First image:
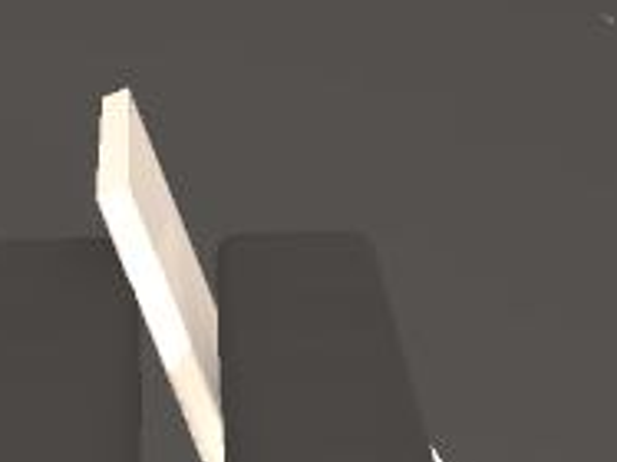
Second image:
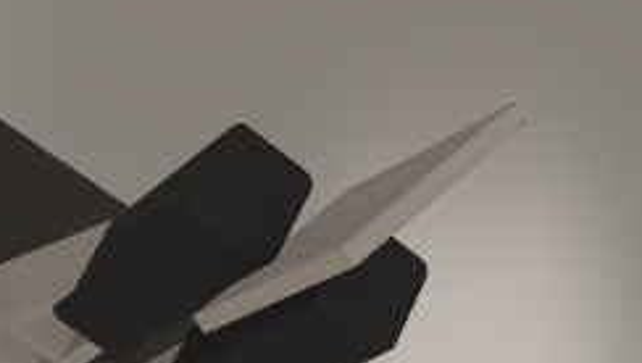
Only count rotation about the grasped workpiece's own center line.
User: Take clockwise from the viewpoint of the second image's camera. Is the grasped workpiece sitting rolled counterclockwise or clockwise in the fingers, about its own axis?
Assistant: clockwise
